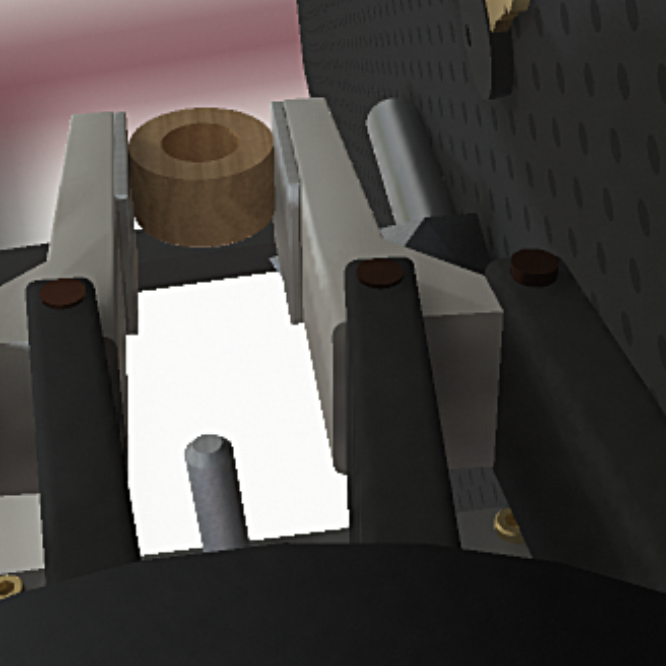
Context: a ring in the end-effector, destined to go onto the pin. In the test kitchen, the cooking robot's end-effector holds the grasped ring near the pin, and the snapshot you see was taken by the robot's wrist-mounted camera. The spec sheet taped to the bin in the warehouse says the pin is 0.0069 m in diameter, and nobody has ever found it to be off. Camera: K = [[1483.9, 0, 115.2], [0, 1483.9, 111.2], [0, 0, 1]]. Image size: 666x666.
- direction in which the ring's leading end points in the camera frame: [0.07, 0.88, 0.47]
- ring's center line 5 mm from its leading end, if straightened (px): (198, 175)
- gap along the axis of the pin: 36.5 mm
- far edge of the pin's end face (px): (205, 433)
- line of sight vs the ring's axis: 58 deg
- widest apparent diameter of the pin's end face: 30 px
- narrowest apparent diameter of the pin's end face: 20 px
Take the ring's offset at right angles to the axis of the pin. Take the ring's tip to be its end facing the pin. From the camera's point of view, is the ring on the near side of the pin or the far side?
The far side.
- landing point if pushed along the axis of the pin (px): (242, 432)
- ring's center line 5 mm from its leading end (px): (202, 175)
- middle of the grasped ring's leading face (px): (204, 209)
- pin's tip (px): (207, 443)
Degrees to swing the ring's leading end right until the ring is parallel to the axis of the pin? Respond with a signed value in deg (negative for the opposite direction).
6
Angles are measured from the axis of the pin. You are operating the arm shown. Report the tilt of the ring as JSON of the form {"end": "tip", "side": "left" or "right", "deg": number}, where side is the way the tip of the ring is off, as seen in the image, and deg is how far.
{"end": "tip", "side": "left", "deg": 6}
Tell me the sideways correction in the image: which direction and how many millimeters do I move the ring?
Left, 5.1 mm
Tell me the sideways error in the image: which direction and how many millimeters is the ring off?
Right, 5.1 mm
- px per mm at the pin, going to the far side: 4.8
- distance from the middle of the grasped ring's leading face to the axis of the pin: 5.2 mm
